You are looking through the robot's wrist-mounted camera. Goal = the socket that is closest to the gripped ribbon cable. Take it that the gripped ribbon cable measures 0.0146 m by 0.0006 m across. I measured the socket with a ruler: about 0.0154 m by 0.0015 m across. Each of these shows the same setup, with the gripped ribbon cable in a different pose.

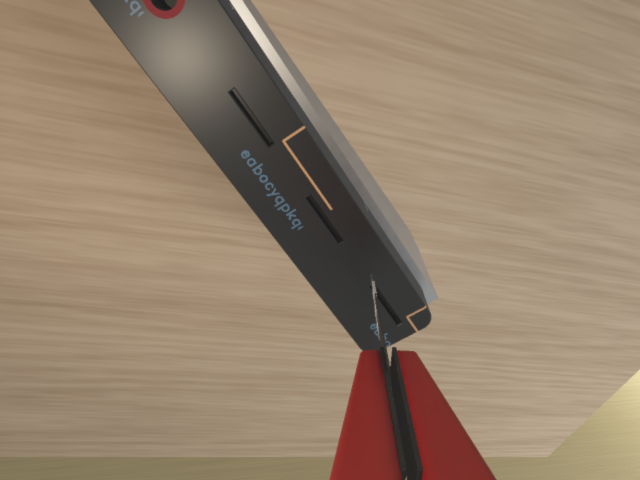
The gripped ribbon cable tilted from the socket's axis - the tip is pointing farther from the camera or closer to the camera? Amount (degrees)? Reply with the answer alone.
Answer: 0°

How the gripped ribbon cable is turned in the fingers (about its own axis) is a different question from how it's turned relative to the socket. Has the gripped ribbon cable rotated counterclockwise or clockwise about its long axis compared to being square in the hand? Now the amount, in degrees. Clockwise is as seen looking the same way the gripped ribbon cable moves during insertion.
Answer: Counterclockwise, 9°
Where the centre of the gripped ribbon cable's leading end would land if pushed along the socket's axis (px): [373, 294]
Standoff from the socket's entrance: 0.9 mm

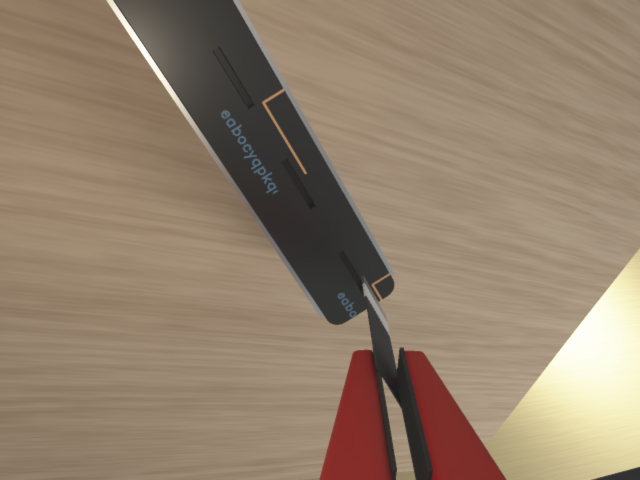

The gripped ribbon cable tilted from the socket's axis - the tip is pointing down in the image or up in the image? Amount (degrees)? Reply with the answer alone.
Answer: Up, 6°

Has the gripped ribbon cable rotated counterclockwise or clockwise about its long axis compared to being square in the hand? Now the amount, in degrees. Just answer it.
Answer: Counterclockwise, 29°
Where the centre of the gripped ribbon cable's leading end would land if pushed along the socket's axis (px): [363, 281]
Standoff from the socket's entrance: 10.2 mm

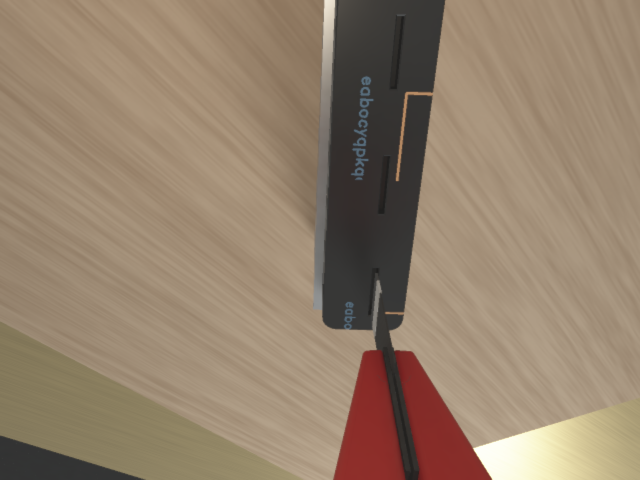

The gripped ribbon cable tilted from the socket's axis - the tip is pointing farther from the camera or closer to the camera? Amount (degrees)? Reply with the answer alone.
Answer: 0°

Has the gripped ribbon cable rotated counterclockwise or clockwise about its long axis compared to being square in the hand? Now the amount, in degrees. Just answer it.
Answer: Clockwise, 1°
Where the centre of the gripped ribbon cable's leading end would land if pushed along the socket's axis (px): [373, 293]
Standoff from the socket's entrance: 1.3 mm

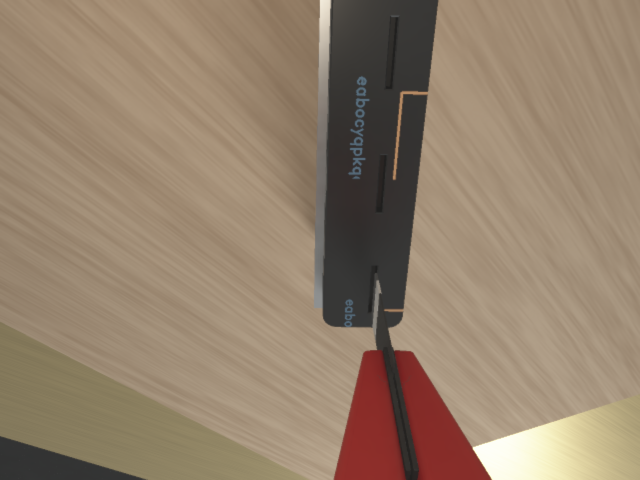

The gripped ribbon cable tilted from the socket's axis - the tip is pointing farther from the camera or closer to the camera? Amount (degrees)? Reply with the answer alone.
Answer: 0°

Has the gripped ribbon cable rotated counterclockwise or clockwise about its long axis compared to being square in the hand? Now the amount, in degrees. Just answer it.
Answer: 0°
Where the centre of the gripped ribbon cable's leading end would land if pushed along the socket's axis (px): [373, 290]
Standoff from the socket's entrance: 3.1 mm

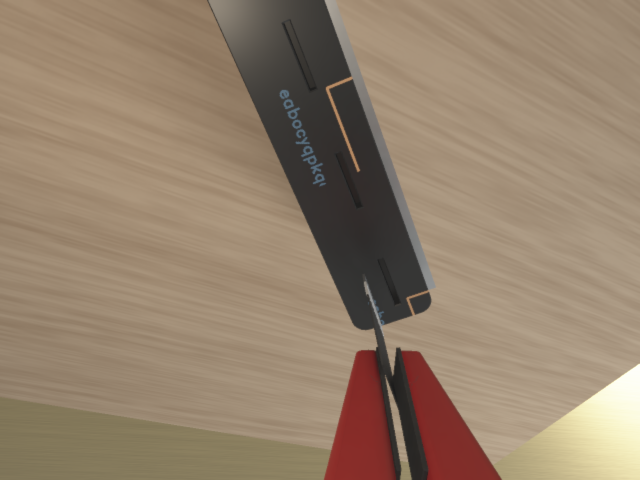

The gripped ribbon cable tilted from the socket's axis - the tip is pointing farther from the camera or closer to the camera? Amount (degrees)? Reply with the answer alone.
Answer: Closer, 1°

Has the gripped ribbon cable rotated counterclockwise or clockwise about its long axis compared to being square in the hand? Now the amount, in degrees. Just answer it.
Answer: Counterclockwise, 20°
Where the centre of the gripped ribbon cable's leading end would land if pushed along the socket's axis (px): [370, 294]
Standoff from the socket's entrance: 0.3 mm
